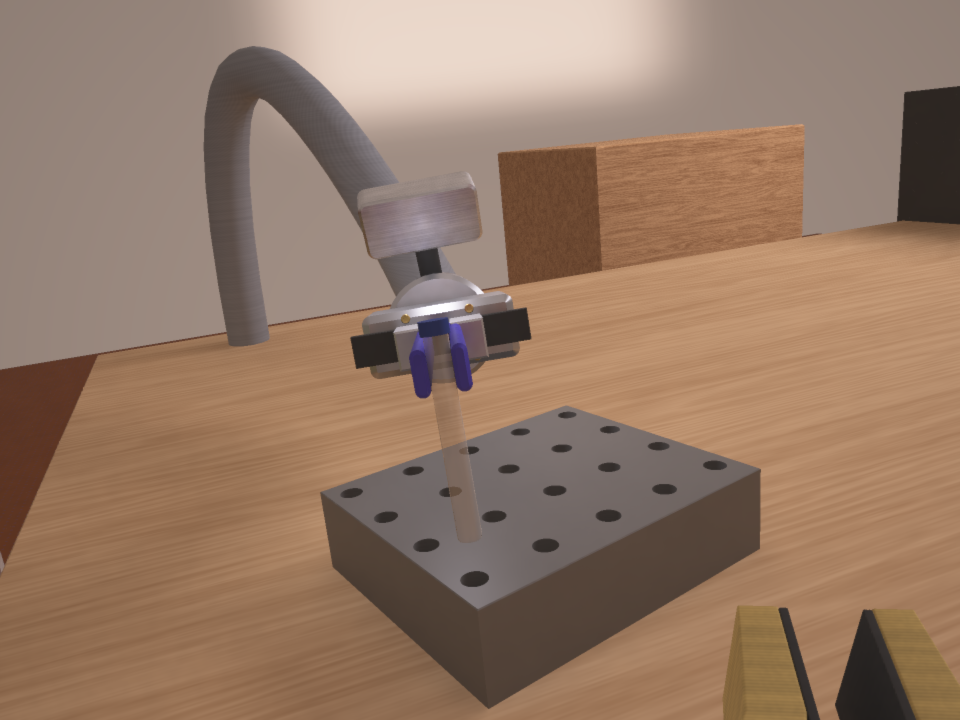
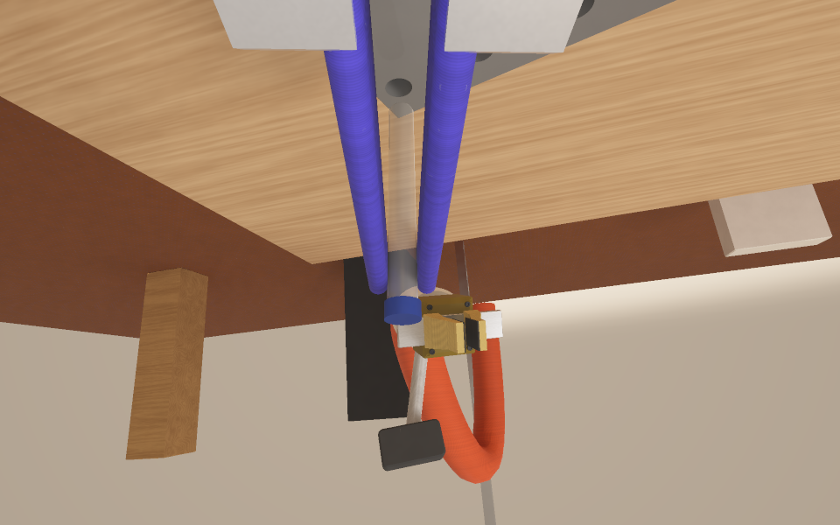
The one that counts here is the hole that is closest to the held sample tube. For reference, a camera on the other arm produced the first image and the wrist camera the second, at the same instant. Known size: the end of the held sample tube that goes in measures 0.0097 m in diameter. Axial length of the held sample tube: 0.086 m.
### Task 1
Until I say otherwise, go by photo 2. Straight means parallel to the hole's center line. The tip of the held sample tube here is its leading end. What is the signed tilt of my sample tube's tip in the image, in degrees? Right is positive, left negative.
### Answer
3°
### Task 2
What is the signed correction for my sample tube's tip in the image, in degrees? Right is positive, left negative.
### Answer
-3°
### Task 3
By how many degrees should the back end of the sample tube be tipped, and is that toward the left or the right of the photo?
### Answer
3°, toward the right.
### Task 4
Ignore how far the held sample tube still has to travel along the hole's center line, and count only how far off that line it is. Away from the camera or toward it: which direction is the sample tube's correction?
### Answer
Away from the camera.
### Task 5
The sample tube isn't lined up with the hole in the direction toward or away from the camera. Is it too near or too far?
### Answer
Too near
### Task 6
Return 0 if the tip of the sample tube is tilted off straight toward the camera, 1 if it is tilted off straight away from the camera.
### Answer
1
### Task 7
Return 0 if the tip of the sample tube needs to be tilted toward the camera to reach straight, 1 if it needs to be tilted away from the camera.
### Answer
0
